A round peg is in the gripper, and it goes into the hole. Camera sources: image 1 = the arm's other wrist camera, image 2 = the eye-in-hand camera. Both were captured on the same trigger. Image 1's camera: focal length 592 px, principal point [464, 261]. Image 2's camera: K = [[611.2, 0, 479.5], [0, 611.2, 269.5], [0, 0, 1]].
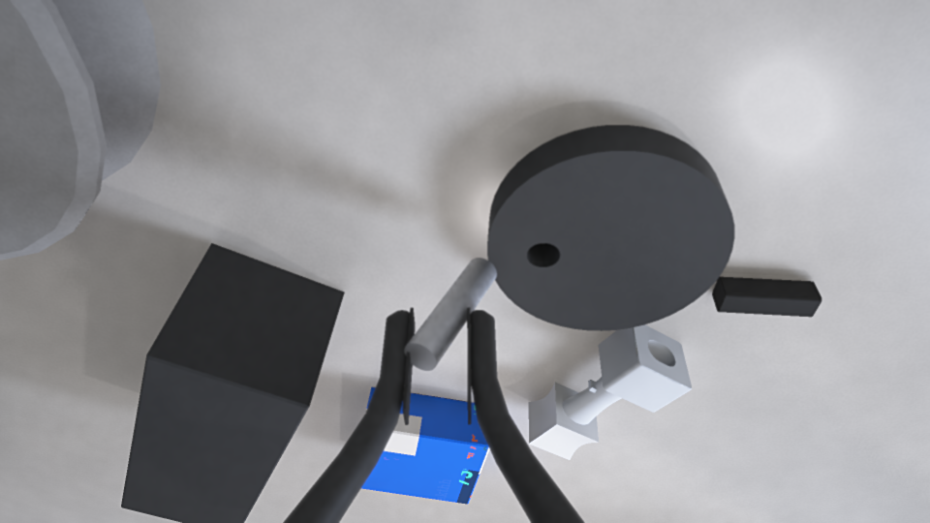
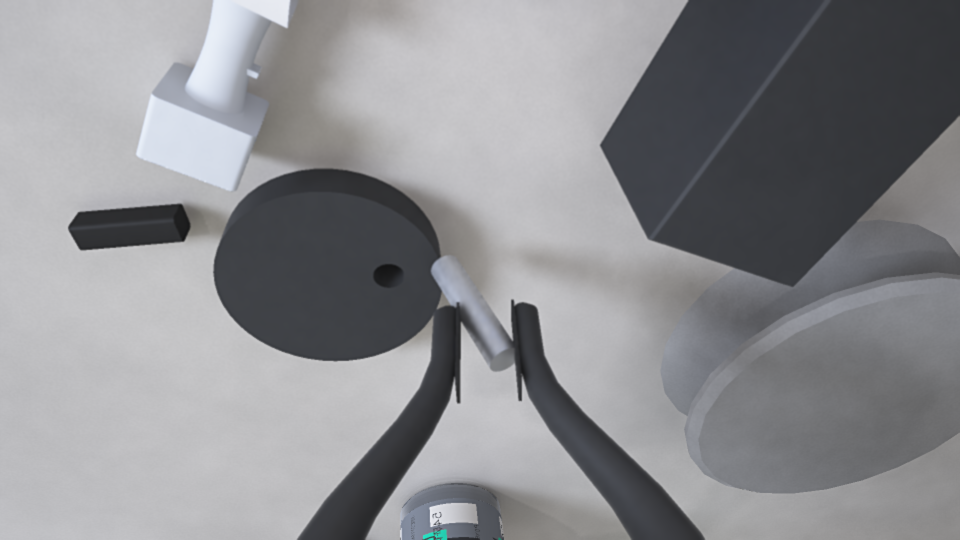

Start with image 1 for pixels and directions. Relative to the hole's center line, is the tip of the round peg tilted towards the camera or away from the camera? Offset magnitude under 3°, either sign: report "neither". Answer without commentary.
Away
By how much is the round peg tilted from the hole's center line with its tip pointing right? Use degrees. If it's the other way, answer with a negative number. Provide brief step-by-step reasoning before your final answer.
Tip at [482, 270]
30 mm back along its center line: [429, 344]
If it were straight, that would be at [475, 363]
The difference has a component of 46.2 px left
At about 4.42 px/mm, that's 46.2 / 4.42 = 10.5 mm
Its rear end leans asin(10.5 / 30) = 20° that way, so its tip points right
Answer: 20
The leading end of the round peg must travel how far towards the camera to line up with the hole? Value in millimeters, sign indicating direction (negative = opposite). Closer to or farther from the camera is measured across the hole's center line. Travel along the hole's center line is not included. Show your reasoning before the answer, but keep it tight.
Image 1: tip at [482, 270], hole at [543, 255]
Image 2: tip at [444, 266], hole at [388, 276]
Let g be the gap along the axis, d the offset away from image 1's camera, and s the offset to the right in image 1
s ≈ -15.7 mm
In image 1 it looks 3.4 mm out along the axis: 0.68 g + 0.73 d + 0.05 s = 3.4
In image 2 it looks -2.8 mm out along the axis: 0.65 g - 0.75 d + 0.14 s = -2.8
Solving: g = 2.7 mm, d = 3.2 mm
Answer: 3.2
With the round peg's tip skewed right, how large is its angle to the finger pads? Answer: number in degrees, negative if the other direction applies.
25
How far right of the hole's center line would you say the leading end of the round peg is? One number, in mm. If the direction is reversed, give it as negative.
-15.7
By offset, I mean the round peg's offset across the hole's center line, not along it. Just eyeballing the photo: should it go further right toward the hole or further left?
It should go further right.
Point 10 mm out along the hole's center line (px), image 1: [544, 282]
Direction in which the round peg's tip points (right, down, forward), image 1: [0.42, -0.55, 0.72]
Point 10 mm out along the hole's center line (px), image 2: [388, 300]
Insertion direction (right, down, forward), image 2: [-0.10, -0.64, 0.76]
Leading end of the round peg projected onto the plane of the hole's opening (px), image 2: [444, 260]
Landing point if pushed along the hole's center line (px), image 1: [483, 263]
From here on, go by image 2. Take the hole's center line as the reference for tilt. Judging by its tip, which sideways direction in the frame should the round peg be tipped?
Right
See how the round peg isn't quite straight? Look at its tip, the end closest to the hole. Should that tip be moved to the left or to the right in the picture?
Right
